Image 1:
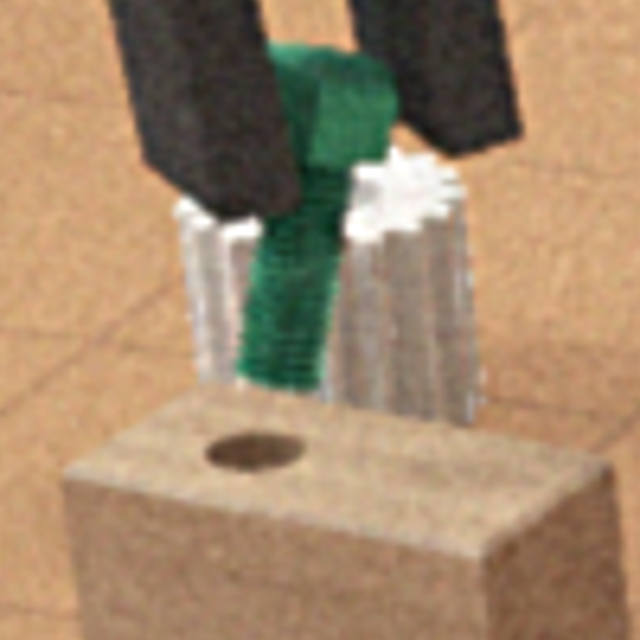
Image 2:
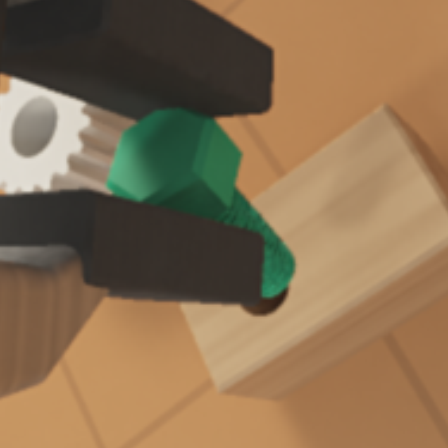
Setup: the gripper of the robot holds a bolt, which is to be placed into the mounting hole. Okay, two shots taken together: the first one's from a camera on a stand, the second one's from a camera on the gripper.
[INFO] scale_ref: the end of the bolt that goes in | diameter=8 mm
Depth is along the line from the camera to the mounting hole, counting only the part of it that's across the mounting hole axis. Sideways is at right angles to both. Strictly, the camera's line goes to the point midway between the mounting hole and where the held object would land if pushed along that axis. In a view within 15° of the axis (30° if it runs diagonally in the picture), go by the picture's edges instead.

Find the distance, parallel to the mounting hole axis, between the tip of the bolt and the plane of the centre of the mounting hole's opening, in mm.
9.2 mm
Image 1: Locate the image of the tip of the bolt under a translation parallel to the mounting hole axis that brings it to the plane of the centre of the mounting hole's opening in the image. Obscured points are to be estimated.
(288, 475)
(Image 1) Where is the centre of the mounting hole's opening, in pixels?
(255, 451)
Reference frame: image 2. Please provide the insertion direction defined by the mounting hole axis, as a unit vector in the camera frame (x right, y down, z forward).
[0.61, 0.11, 0.78]
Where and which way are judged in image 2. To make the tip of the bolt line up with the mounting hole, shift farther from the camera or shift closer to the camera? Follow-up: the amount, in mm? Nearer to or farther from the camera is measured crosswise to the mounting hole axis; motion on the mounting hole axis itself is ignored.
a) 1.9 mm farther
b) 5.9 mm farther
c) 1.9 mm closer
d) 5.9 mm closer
b
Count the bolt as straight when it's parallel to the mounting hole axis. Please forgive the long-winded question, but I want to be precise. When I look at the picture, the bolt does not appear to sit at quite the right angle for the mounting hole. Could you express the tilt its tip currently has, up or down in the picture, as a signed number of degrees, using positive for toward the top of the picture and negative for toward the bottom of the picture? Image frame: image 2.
-16°
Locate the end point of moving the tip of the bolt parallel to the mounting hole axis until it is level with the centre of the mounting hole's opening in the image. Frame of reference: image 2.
(300, 283)
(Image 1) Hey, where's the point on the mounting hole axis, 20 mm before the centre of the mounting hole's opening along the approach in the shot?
(229, 242)
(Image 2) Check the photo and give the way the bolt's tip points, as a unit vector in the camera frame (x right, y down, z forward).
[0.55, 0.38, 0.74]
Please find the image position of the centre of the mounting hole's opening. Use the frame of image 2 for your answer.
(261, 285)
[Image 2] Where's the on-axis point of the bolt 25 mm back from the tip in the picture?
(174, 169)
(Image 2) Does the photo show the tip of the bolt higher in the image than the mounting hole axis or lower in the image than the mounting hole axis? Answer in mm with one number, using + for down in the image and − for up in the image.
-2.2
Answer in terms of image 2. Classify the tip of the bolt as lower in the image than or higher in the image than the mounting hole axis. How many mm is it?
Higher, 2.2 mm
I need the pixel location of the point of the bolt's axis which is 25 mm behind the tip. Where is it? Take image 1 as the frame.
(322, 106)
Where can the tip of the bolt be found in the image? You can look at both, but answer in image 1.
(276, 378)
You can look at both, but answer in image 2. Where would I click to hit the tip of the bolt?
(270, 271)
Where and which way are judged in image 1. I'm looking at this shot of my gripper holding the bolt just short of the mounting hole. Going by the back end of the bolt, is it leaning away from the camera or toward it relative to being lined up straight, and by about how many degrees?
Away from the camera, 5°
